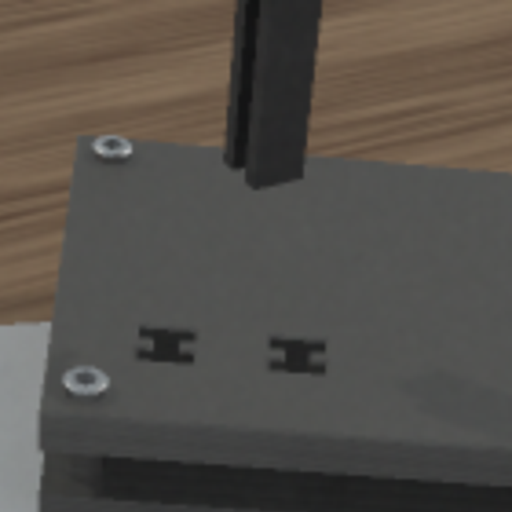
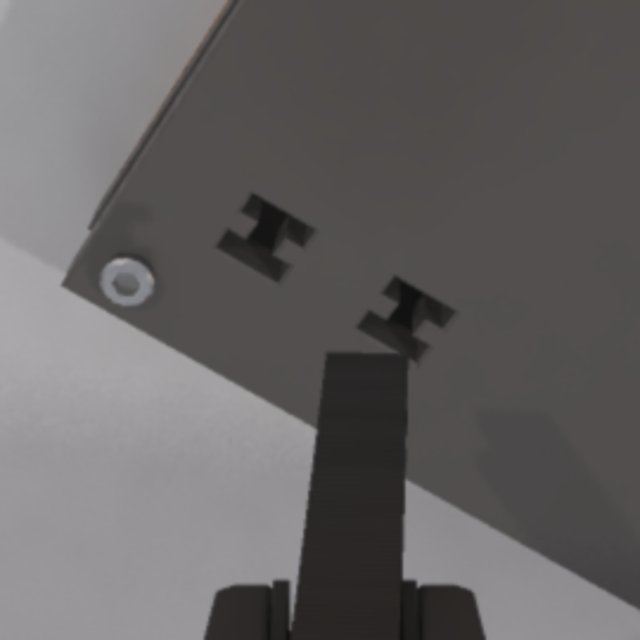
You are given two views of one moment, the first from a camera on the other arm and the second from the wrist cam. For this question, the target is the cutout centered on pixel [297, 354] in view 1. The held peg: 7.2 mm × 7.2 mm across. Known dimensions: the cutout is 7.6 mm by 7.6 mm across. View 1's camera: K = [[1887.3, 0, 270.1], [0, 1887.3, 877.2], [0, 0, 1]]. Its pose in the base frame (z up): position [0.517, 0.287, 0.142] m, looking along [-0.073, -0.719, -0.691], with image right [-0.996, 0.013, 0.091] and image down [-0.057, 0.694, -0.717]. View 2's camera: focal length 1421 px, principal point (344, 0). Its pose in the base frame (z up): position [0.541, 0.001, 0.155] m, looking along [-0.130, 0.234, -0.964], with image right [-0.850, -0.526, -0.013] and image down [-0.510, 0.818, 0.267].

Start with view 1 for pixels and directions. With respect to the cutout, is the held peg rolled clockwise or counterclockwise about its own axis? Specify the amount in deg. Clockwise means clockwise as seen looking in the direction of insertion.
32° counterclockwise
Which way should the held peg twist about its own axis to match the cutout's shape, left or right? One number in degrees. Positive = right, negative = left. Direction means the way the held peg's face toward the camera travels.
-32
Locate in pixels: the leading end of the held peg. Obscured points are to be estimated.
(262, 170)
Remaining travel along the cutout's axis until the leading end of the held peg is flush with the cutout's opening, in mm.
22.6 mm
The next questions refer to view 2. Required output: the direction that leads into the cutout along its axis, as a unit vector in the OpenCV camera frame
[0.06, -0.34, 0.94]
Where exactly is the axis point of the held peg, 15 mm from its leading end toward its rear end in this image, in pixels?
(358, 501)
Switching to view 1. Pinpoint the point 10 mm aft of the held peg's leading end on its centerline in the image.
(270, 93)
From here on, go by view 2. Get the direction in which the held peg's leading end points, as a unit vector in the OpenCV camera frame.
[0.06, -0.34, 0.94]
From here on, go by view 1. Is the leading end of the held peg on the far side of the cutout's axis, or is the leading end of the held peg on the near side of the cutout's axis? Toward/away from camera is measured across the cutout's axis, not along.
far side
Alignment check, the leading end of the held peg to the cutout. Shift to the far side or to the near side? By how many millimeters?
4.4 mm to the near side
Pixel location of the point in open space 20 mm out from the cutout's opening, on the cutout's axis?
(314, 215)
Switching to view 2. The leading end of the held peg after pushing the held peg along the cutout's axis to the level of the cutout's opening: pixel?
(377, 257)
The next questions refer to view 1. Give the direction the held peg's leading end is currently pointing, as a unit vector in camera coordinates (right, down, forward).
[-0.09, 0.65, 0.75]
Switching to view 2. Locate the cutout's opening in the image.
(405, 321)
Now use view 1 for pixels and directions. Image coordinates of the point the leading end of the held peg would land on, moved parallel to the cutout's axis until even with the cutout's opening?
(247, 329)
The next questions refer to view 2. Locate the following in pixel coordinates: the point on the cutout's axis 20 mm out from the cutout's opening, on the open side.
(401, 442)
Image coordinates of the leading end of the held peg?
(367, 387)
